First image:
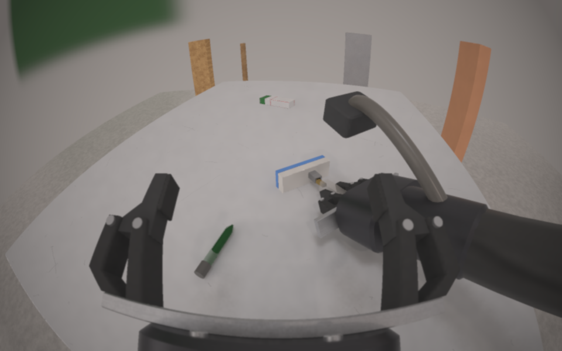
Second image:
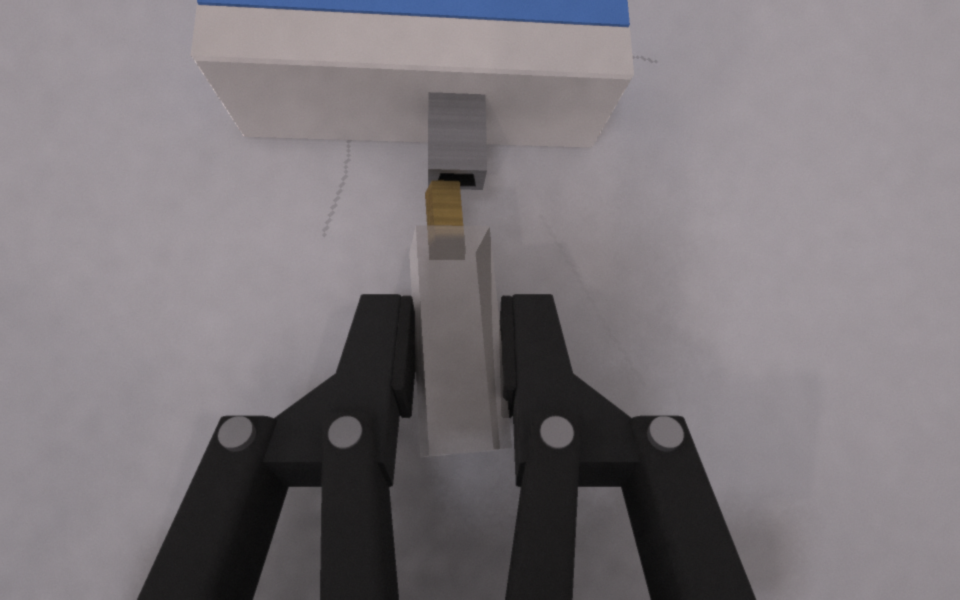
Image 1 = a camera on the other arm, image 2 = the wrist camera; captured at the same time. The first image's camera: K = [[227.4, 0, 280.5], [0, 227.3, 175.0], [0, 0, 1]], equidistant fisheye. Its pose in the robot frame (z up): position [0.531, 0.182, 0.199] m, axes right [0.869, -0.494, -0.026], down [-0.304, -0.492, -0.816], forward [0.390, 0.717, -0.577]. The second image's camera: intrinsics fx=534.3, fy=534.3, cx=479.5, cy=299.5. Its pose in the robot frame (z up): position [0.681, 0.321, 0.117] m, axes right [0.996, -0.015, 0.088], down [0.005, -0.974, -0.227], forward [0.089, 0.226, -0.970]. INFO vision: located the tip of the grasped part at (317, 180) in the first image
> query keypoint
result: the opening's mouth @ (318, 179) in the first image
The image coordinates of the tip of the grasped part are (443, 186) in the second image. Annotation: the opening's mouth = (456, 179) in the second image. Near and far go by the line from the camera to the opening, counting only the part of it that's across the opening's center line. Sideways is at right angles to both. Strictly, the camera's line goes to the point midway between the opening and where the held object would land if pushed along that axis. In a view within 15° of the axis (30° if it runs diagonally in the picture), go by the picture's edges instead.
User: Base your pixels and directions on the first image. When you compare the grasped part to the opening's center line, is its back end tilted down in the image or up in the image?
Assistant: Up
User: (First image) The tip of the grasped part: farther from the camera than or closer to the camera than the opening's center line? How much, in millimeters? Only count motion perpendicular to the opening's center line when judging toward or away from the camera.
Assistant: Closer, 2 mm
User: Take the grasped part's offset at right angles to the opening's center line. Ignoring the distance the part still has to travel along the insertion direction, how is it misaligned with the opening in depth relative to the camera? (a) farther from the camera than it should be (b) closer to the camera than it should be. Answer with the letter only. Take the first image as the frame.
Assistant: b
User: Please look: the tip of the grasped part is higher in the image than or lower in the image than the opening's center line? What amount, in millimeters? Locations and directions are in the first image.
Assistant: Lower, 2 mm
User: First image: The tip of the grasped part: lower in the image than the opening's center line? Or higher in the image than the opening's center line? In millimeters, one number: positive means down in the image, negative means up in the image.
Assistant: 2
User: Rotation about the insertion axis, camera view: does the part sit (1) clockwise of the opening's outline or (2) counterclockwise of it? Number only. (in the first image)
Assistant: 1
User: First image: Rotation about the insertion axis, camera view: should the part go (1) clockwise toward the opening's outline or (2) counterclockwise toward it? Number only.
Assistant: 2
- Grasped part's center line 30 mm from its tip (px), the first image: (333, 191)
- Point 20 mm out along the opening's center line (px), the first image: (328, 187)
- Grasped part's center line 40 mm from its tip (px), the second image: (460, 401)
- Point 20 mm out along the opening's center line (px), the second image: (457, 282)
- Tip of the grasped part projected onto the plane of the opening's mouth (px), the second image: (443, 179)
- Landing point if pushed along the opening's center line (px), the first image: (317, 180)
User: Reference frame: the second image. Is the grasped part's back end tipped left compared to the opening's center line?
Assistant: No
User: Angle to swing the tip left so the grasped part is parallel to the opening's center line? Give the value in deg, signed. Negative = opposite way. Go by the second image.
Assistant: -4
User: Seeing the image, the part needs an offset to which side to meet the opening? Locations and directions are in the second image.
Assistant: The right
